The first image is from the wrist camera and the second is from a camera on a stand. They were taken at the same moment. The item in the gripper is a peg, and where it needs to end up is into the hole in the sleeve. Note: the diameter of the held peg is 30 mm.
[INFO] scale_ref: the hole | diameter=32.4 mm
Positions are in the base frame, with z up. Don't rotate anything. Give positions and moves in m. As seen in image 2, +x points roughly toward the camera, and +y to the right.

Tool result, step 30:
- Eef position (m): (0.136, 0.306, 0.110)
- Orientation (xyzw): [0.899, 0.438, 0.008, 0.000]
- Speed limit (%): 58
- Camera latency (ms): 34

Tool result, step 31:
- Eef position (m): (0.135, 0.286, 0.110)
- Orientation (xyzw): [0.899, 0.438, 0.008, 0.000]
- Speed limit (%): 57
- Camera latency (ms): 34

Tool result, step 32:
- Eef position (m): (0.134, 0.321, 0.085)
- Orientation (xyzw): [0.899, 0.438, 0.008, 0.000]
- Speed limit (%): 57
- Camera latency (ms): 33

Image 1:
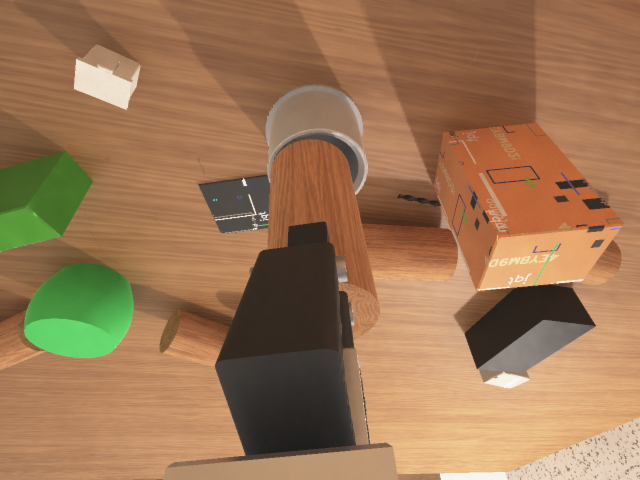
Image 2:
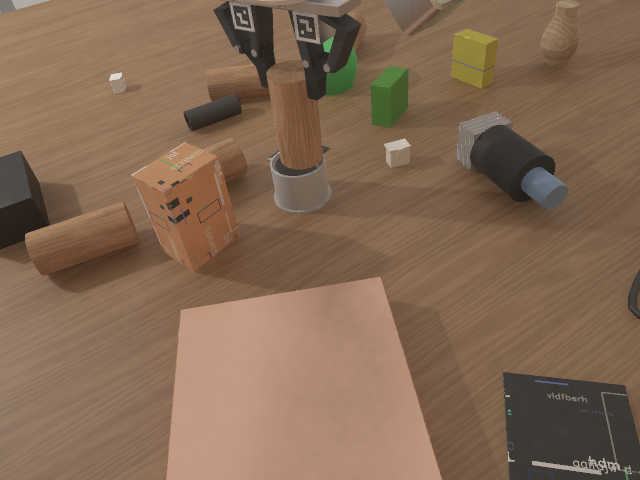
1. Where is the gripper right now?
(0.134, 0.321, 0.085)
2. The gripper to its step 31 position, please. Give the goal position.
(0.135, 0.286, 0.110)
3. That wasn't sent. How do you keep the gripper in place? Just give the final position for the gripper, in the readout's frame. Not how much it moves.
(0.134, 0.321, 0.085)
